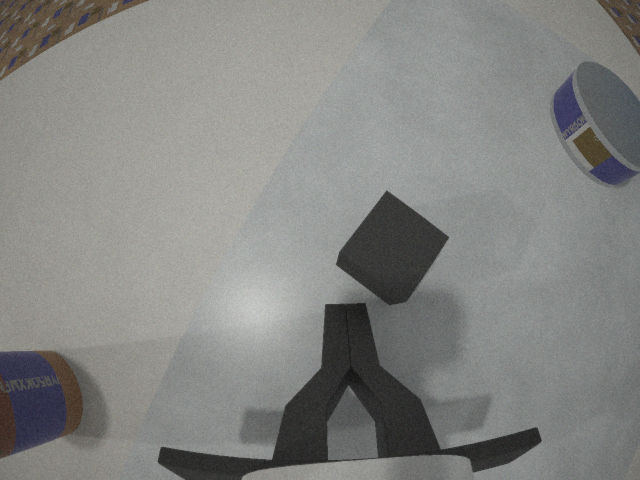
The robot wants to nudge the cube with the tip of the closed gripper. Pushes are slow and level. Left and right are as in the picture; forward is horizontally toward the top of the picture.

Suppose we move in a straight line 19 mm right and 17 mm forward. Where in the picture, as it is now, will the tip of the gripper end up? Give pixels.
(388, 274)

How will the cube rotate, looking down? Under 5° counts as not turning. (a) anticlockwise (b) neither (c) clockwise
a
